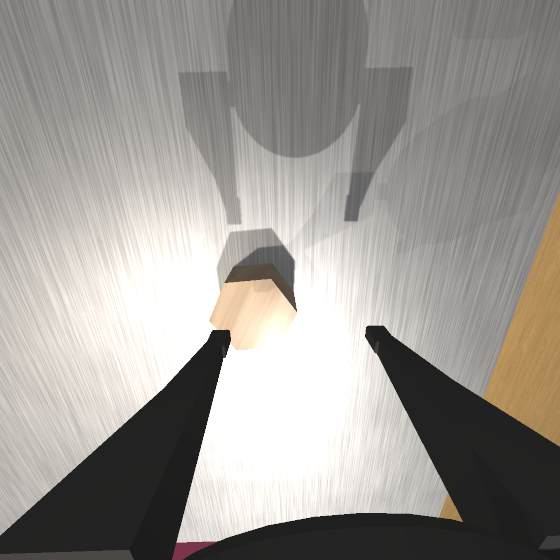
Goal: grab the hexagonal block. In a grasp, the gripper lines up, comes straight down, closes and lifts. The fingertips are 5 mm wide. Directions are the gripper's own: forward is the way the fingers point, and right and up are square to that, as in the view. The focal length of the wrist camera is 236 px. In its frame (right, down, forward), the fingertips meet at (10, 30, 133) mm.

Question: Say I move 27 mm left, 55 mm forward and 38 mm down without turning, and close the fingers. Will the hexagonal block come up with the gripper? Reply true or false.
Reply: false

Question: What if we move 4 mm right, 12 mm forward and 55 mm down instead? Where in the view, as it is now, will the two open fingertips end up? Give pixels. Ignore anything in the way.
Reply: (247, 392) and (356, 389)

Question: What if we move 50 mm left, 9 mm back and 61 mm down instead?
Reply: (157, 430) and (280, 426)

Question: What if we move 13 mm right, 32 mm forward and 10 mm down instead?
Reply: (259, 321) and (366, 318)
